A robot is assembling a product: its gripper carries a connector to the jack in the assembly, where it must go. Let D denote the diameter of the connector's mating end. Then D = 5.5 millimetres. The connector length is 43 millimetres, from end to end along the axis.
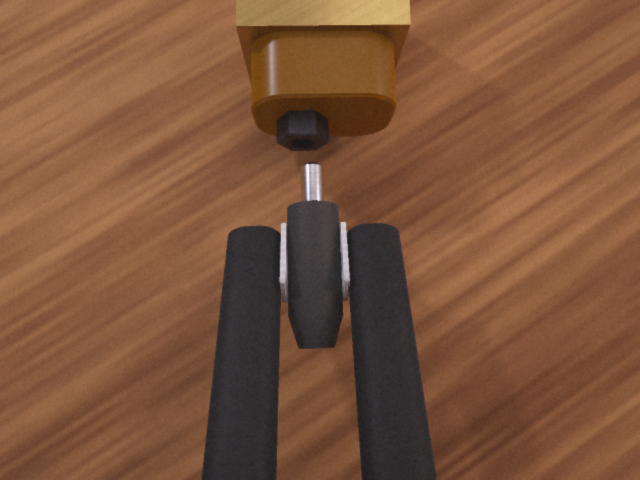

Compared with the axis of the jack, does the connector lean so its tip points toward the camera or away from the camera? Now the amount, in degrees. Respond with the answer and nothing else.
away, 6°
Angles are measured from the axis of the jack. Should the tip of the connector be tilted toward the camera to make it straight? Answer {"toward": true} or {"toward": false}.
{"toward": true}
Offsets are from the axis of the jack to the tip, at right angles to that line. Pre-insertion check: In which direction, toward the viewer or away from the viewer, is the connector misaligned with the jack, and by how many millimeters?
Toward the viewer, 4.6 mm
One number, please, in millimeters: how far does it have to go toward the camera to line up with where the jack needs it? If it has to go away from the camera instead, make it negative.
-4.6 mm
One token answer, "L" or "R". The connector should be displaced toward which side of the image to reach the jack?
L
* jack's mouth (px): [302, 143]
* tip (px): [311, 165]
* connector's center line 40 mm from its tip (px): [316, 334]
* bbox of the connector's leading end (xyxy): [303, 162, 319, 168]
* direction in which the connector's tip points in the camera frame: [-0.03, -0.97, 0.25]
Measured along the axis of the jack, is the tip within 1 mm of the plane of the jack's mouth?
no
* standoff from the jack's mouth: 7.3 mm
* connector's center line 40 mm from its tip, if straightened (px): [315, 334]
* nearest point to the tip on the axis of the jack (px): [303, 171]
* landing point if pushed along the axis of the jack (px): [311, 136]
